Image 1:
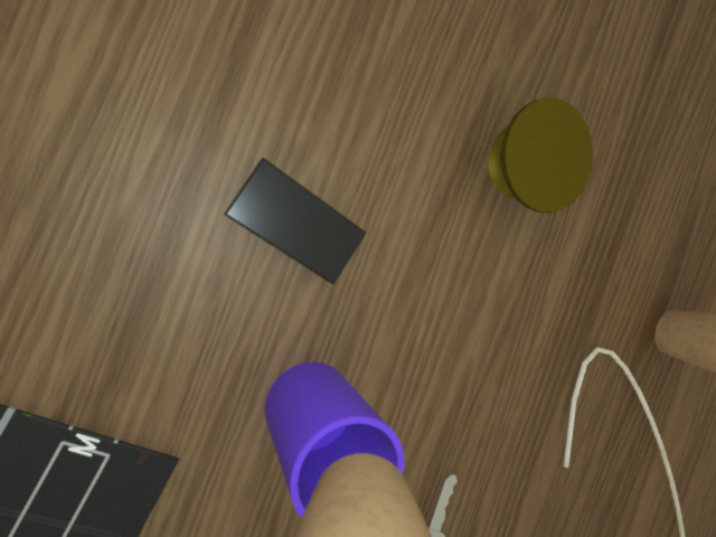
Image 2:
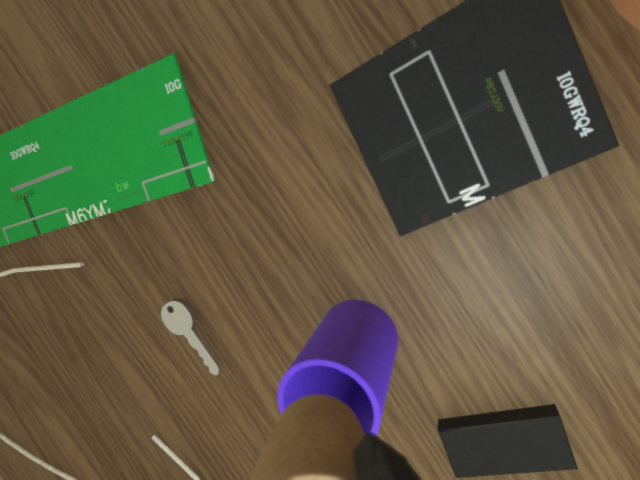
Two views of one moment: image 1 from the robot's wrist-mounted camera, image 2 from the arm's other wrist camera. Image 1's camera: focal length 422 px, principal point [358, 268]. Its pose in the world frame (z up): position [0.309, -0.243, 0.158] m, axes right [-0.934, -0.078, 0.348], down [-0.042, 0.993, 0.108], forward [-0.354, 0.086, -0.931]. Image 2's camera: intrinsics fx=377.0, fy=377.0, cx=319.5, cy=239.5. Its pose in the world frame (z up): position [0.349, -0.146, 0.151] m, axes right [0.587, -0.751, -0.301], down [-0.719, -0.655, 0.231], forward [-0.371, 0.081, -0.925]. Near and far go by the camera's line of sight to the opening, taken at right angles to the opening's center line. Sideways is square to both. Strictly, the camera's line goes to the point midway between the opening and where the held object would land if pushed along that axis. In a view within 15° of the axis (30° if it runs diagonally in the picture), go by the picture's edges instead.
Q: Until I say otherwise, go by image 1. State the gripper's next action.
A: Swing the gripped plug's tail end 15.4 deg right and 15.4 deg away from the camera, pivoting on its leading end. Shift the gripped plug 0.8 mm right and 1.4 mm away from the camera. Then guide it straight in.
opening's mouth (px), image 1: [349, 474]
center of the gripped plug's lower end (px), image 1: [362, 502]
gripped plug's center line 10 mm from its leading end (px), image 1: [362, 526]
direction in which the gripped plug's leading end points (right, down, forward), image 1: [0.01, -0.01, 1.00]
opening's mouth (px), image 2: [326, 408]
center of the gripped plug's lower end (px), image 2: [318, 438]
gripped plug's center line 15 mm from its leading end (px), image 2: [317, 470]
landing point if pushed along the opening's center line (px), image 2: [331, 407]
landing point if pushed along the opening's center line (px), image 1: [345, 472]
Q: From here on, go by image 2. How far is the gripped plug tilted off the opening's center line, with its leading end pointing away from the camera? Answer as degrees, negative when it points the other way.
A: 18.8
